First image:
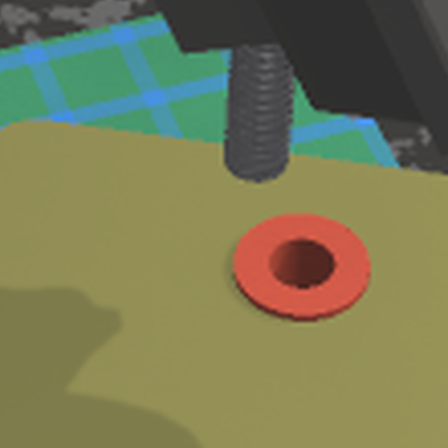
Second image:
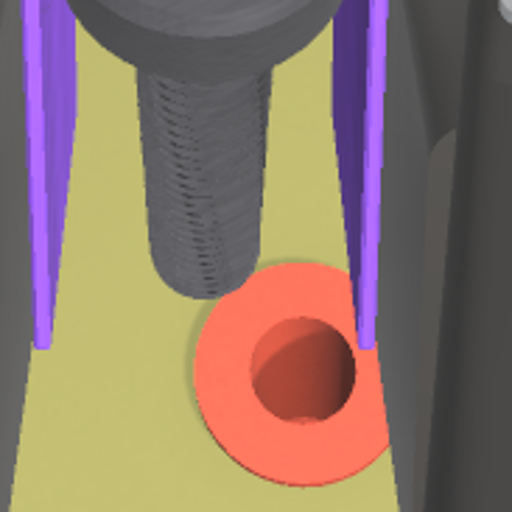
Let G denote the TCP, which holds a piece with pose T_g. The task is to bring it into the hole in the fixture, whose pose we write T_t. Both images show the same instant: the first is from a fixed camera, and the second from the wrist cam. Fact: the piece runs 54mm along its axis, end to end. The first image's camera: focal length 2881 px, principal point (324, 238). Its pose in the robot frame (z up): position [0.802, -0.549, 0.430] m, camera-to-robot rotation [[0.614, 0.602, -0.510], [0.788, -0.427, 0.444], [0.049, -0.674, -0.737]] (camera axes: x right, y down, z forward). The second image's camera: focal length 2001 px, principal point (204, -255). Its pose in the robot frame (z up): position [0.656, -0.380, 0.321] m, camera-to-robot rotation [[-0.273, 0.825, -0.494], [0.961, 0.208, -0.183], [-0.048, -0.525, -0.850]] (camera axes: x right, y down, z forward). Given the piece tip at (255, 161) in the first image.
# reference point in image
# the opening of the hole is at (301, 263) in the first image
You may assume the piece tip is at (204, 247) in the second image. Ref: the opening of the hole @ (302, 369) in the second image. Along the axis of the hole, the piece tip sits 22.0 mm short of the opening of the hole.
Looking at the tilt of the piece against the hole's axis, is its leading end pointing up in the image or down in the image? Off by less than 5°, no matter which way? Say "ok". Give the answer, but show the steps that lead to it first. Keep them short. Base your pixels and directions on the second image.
Leading end at (204, 247)
30 mm back along its center line: (204, 82)
If it were straight, that would be at (179, 86)
The difference has a component of 3.4 px up in the image
At about 16.17 px/mm, that's 3.4 / 16.17 = 0.2 mm
Its top leans asin(0.2 / 30) = 0° that way
Final answer: ok
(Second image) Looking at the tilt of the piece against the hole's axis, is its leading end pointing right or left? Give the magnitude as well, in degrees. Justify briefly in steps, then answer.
Leading end at (204, 247)
30 mm back along its center line: (204, 82)
If it were straight, that would be at (179, 86)
The difference has a component of 24.8 px right
At about 17.18 px/mm, that's 24.8 / 17.18 = 1.4 mm
Its top leans asin(1.4 / 30) = 3° that way, so its leading end points left
Final answer: left, 3°
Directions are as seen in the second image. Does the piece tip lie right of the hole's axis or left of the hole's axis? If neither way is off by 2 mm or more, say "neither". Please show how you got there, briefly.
Leading end at (204, 247), hole at (302, 369)
Gap along the axis ≈ 22.0 mm
Pushed straight in, it lands at (217, 332)
Its miss has a component of 84.9 px left
Scale that way ≈ 12.54 px/mm
Offset = 84.9 / 12.54 = 6.8 mm
Final answer: left
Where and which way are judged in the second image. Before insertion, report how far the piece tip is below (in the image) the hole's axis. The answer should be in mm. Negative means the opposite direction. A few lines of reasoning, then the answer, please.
Leading end at (204, 247), hole at (302, 369)
Gap along the axis ≈ 22.0 mm
Pushed straight in, it lands at (217, 332)
Its miss has a component of 38.6 px up in the image
Scale that way ≈ 12.67 px/mm
Offset = 38.6 / 12.67 = 3.0 mm
Final answer: -3.0
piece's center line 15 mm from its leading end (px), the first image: (263, 68)
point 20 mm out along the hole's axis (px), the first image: (309, 153)
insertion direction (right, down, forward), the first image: [-0.05, 0.67, 0.74]
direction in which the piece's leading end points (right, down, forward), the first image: [-0.07, 0.70, 0.71]
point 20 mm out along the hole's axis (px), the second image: (301, 296)
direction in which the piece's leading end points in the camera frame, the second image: [0.00, 0.53, 0.85]
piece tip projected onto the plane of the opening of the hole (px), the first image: (250, 283)
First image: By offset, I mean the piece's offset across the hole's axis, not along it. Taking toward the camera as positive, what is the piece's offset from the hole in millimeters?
3.9 mm
